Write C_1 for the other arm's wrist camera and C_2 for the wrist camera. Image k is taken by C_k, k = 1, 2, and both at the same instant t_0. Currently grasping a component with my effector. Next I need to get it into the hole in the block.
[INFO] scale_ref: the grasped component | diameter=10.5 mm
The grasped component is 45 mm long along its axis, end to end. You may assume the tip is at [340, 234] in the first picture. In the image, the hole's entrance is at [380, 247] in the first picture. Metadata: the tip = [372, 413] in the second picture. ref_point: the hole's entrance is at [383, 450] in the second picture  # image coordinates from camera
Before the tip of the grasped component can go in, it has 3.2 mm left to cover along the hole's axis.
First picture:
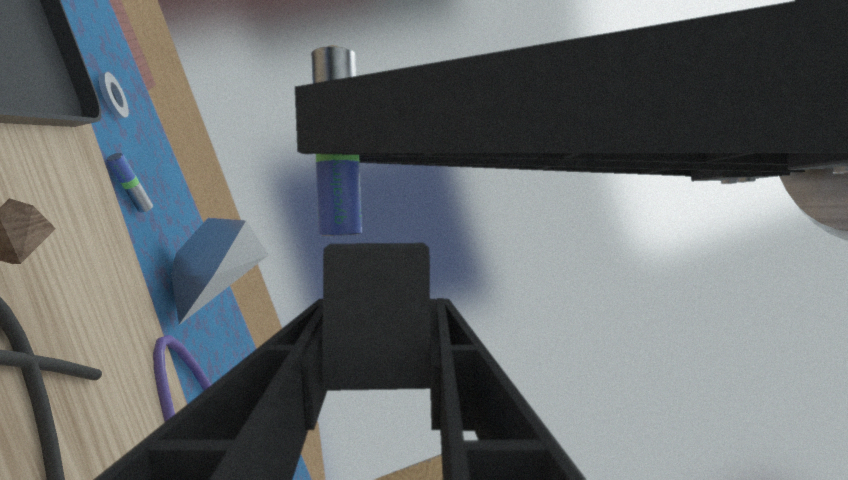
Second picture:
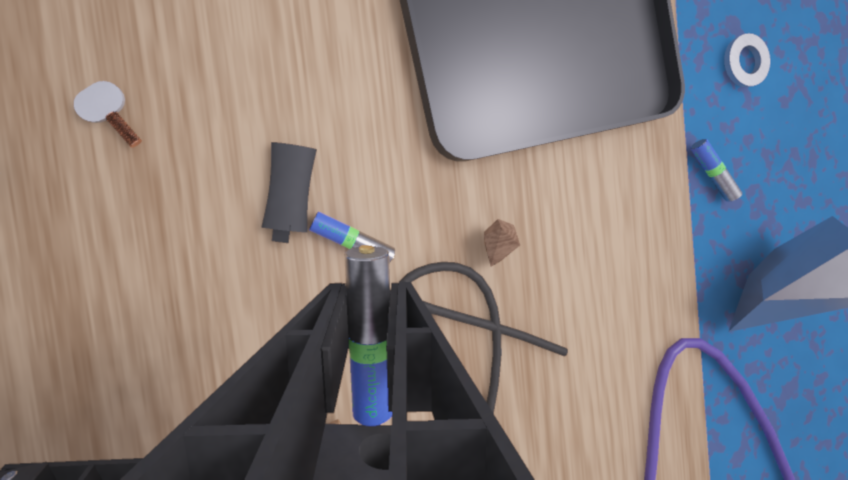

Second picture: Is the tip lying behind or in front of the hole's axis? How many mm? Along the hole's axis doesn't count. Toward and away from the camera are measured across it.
behind, 9.2 mm
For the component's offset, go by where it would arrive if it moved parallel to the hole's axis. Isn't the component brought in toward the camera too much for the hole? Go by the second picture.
No
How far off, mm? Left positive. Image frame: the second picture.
3.8 mm
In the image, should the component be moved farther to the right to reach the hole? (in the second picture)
Yes
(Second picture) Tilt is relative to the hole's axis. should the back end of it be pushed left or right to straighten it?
right
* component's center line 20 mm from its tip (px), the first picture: [337, 152]
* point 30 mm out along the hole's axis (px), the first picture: [379, 130]
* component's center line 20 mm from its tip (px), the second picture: [370, 344]
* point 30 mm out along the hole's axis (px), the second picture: [397, 341]
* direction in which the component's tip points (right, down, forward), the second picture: [0.00, 0.96, 0.28]
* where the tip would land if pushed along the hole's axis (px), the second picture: [371, 423]
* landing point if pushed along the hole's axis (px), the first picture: [340, 247]
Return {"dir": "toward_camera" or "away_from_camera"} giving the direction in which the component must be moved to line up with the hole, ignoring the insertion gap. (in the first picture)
{"dir": "away_from_camera"}
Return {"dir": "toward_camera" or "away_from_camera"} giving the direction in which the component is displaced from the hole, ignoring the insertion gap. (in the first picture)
{"dir": "toward_camera"}
